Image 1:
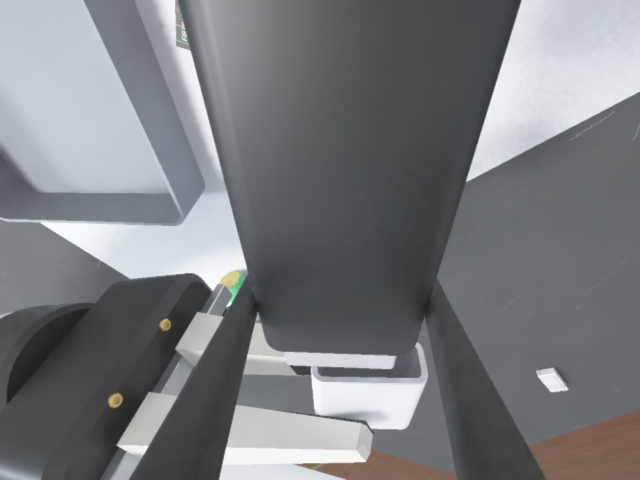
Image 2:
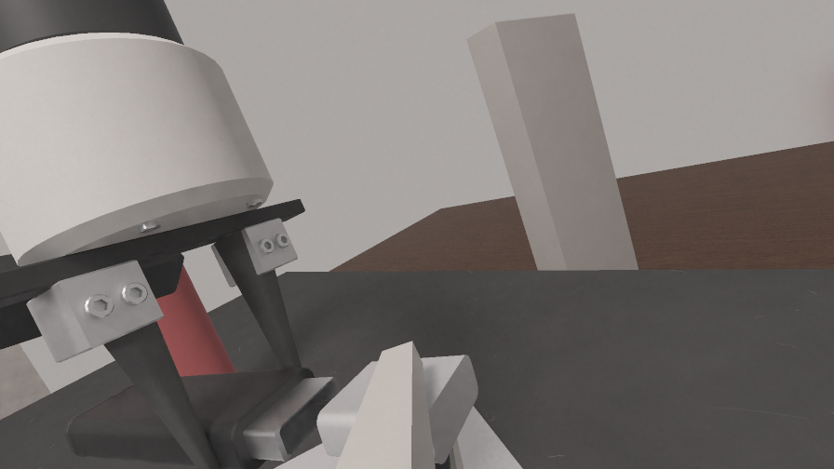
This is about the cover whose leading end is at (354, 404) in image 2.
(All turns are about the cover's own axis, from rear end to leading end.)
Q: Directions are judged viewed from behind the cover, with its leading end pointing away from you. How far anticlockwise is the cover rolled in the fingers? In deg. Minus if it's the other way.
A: -13
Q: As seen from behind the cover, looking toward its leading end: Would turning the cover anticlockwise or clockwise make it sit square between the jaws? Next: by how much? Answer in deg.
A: Anticlockwise, 13 degrees
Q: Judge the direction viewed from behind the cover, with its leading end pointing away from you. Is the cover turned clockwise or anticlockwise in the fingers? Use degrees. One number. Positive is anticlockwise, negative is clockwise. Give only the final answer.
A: -13
